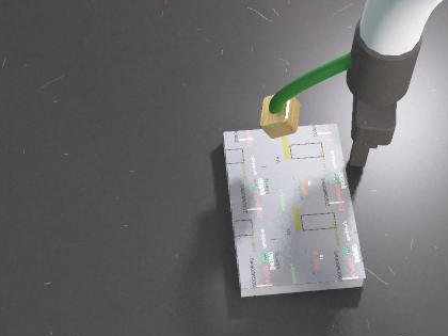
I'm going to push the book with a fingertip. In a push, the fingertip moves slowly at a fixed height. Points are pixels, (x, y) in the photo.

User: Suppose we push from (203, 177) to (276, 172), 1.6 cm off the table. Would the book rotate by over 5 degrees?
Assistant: Yes.
